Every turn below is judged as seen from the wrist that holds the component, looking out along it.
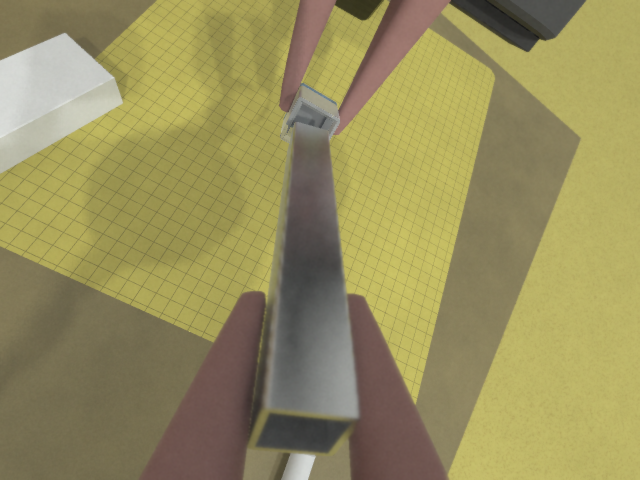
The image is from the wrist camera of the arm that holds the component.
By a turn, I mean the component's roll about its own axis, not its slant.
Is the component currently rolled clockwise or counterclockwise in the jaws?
Clockwise
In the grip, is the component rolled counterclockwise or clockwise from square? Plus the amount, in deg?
13° clockwise
